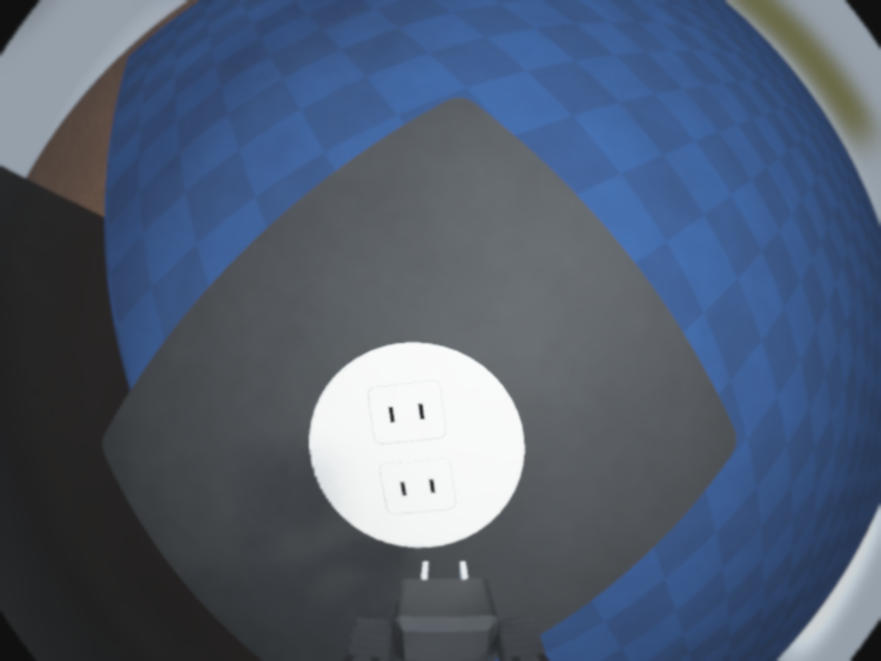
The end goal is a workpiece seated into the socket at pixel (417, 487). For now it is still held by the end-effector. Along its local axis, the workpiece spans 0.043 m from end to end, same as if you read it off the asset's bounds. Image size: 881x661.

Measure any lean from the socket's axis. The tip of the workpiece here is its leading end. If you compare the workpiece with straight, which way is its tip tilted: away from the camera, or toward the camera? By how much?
Away from the camera, 7.8 degrees
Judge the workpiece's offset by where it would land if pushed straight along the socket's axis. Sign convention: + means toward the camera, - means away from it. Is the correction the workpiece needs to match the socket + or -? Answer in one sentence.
The correction is +.
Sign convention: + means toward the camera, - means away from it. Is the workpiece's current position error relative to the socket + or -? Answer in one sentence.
The error is -.
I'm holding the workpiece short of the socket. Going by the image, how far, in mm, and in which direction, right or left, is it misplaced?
13.1 mm, right
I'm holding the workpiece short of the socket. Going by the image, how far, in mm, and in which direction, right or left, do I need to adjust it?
13.1 mm, left
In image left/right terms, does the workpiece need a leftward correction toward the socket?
Yes
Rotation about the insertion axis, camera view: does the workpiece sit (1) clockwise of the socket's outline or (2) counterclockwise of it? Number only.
1
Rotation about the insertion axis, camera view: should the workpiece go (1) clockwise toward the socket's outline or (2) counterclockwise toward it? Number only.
2
